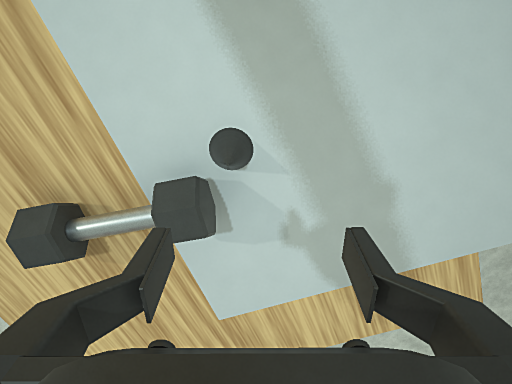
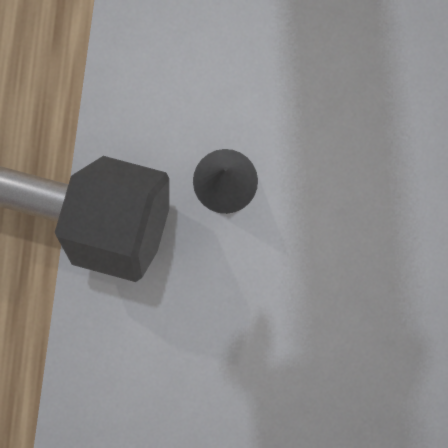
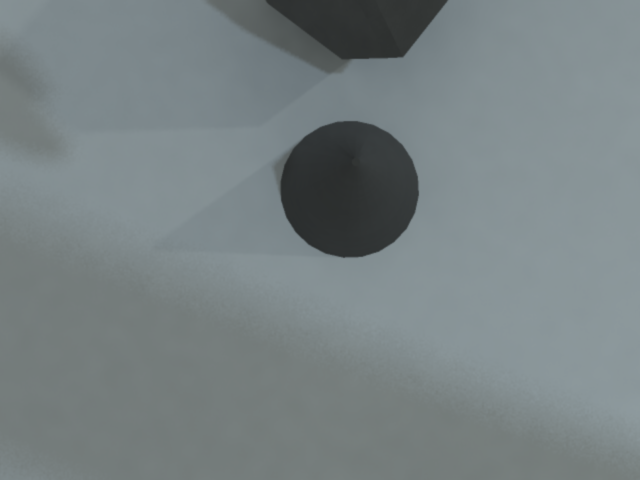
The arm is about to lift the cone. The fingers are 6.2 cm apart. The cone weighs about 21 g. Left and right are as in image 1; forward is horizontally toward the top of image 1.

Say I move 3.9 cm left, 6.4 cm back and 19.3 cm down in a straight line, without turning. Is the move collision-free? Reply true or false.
false
